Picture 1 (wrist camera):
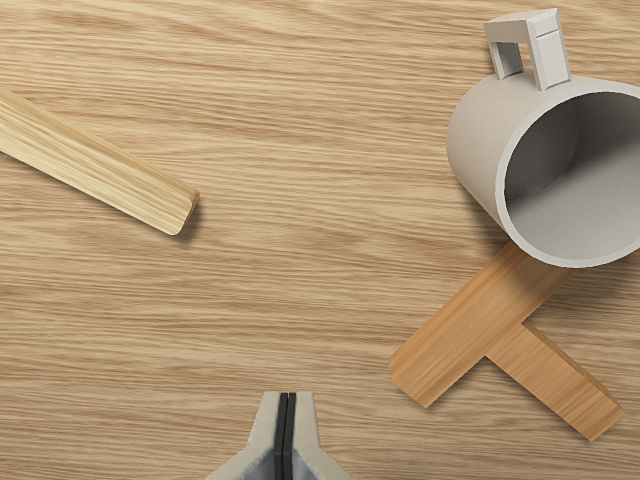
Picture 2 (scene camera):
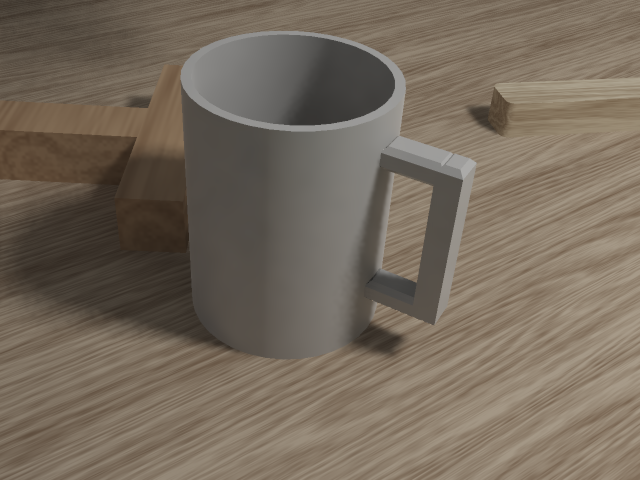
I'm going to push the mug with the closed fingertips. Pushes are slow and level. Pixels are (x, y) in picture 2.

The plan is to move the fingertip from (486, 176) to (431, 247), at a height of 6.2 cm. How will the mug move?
It slides, and turns clockwise by about 30° (seen from above).
